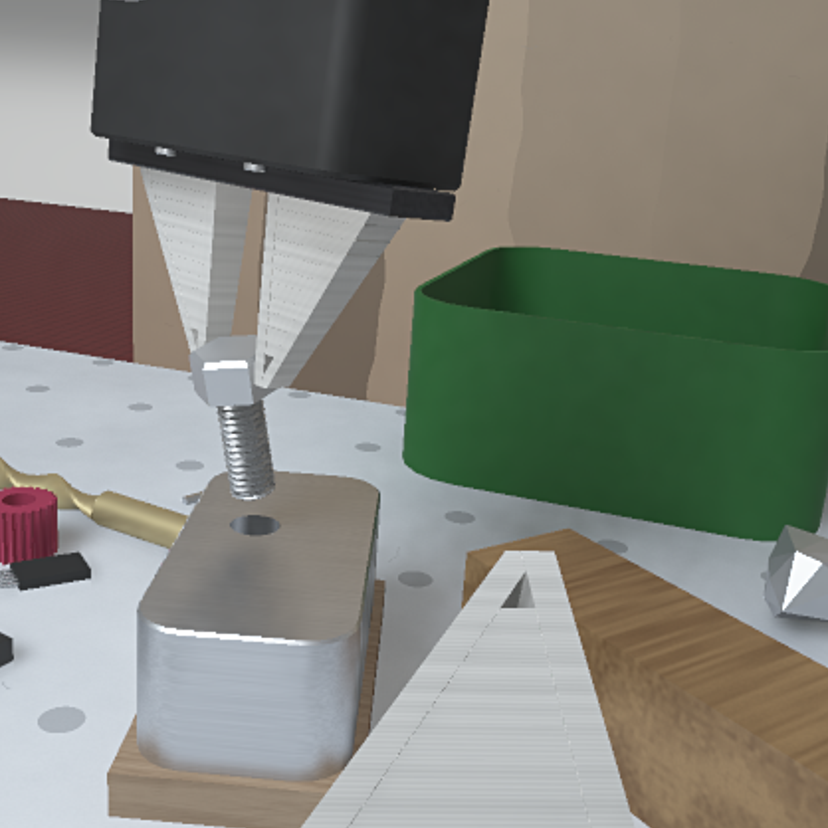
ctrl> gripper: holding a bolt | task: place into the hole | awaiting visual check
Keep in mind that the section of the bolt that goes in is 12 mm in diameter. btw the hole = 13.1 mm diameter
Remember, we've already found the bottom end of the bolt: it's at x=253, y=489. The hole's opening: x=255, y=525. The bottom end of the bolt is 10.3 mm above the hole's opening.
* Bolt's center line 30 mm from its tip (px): x=236, y=384
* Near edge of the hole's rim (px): x=254, y=535
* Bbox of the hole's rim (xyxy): [230, 515, 280, 535]
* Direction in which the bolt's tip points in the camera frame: [0.09, 0.90, 0.42]
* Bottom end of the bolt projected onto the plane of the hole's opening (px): x=252, y=526
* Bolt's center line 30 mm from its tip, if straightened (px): x=257, y=378
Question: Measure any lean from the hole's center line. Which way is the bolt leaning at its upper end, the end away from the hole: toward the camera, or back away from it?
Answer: Toward the camera
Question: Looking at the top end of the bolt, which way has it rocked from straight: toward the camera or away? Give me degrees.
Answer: Toward the camera, 7°
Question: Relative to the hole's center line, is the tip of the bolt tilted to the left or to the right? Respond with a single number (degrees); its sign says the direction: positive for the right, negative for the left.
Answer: 9
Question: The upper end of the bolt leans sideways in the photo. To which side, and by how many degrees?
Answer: Left, 9°
